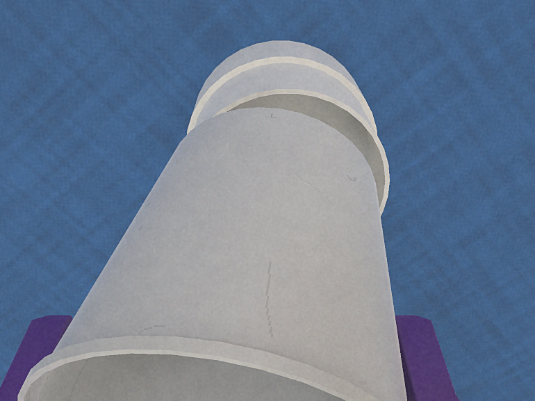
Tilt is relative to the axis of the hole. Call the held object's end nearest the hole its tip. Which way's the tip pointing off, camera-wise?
Toward the camera.
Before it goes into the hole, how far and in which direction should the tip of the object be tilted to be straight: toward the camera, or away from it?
13° away from the camera
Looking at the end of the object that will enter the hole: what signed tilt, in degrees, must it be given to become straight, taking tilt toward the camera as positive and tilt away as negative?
-13°
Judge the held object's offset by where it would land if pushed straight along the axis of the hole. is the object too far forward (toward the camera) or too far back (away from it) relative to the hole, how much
too far forward, 8 mm
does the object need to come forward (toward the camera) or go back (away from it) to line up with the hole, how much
back, 8 mm
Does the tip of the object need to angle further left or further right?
Further left
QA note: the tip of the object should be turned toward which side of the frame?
Left
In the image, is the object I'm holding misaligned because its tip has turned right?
Yes
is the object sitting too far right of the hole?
no
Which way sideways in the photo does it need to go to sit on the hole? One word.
right
